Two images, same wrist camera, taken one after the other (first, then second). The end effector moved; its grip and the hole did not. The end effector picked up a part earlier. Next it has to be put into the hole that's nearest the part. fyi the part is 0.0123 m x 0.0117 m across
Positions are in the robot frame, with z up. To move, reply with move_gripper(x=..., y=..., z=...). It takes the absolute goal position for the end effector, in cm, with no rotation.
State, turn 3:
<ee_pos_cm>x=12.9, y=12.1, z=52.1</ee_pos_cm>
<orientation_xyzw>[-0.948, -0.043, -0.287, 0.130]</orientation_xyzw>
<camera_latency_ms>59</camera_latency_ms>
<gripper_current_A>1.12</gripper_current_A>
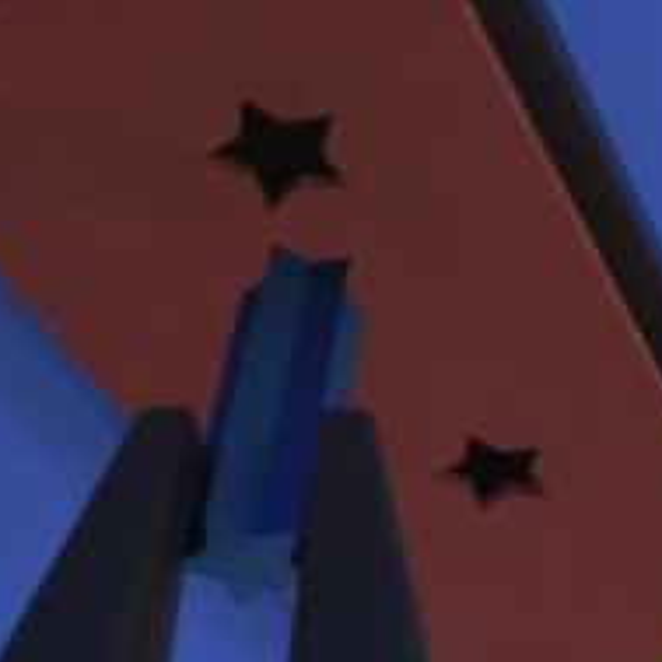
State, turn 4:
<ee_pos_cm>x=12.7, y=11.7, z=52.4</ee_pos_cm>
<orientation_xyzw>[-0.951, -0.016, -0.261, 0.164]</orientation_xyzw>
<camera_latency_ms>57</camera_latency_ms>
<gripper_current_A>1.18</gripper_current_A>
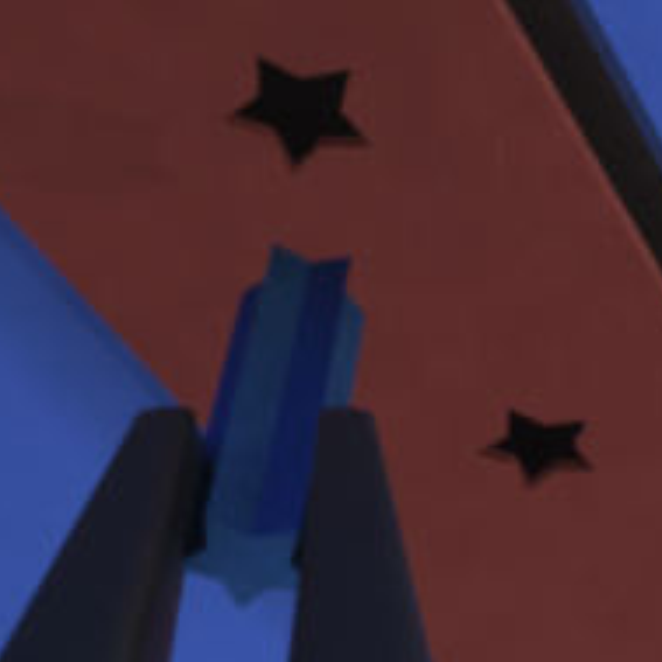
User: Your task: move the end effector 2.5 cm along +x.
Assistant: move_gripper(x=15.2, y=11.7, z=52.4)
